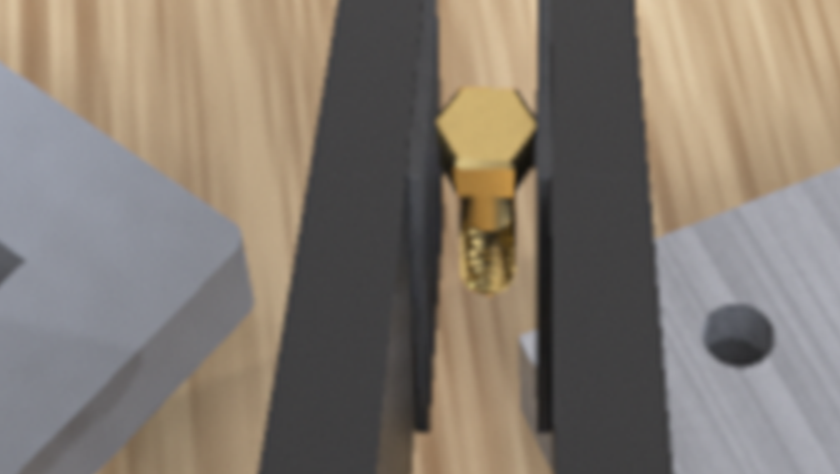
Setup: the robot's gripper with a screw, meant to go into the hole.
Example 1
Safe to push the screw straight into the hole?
Not yet. Move the screw 22.2 mm right and 2.4 mm towards the camera. Then guide it straight in.

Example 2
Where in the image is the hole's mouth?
(738,335)

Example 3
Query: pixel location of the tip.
(488,272)

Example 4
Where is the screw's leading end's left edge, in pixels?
(460,270)

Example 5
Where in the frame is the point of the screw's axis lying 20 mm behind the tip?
(486,141)

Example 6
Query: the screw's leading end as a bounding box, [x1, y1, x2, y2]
[460, 248, 515, 295]

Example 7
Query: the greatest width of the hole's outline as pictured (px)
75 px

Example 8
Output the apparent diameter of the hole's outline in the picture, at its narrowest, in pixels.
65 px

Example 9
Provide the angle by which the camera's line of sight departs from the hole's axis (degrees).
30°

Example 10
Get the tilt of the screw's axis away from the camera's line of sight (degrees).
31°

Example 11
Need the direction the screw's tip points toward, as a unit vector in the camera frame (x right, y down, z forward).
[-0.01, 0.61, 0.79]

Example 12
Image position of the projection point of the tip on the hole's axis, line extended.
(741,313)

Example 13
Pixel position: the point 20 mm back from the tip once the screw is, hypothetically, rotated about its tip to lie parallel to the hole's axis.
(484,141)

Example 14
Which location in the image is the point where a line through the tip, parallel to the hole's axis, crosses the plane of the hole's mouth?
(488,294)

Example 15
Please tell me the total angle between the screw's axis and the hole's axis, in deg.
0°
